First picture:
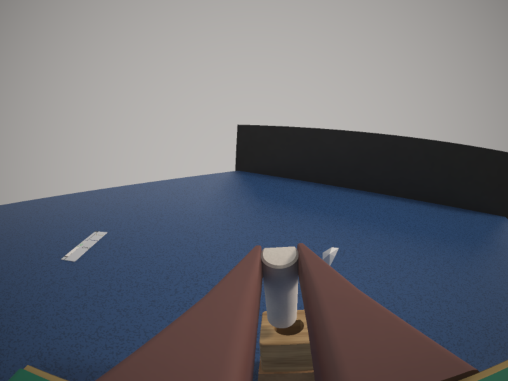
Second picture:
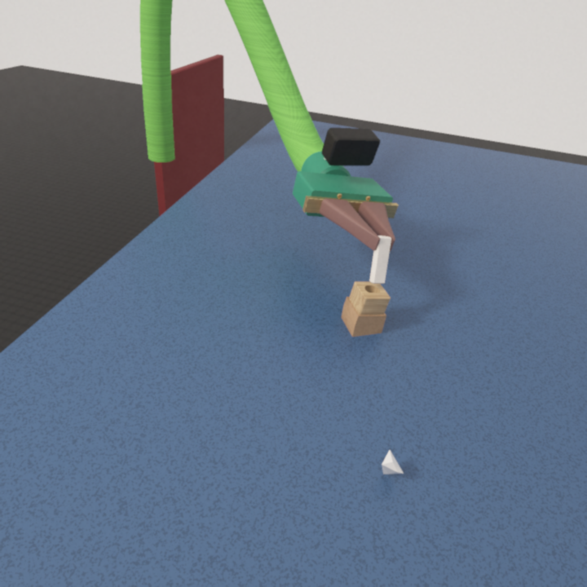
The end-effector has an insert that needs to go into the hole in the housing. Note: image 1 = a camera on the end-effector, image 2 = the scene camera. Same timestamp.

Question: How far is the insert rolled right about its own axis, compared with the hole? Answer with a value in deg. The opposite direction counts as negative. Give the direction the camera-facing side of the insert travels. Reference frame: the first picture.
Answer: 1
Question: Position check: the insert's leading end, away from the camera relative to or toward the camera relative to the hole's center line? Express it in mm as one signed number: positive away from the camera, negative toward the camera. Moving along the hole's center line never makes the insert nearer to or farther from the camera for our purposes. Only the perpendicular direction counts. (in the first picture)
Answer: -2
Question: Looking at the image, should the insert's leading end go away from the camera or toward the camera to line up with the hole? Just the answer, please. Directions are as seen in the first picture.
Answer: away
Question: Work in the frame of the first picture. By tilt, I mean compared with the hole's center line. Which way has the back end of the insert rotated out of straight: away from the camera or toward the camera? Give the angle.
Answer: Toward the camera, 20°
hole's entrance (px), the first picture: (288, 325)
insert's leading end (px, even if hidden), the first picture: (282, 316)
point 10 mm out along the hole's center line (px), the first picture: (288, 310)
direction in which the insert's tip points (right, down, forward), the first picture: [0.09, 0.85, 0.52]
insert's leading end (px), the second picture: (376, 282)
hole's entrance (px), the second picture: (372, 289)
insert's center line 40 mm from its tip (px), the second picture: (383, 241)
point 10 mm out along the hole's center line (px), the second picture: (375, 281)
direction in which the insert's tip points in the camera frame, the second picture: [-0.09, 0.96, 0.26]
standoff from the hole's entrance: 7 mm
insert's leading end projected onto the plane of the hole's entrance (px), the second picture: (374, 288)
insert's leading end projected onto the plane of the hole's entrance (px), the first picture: (282, 328)
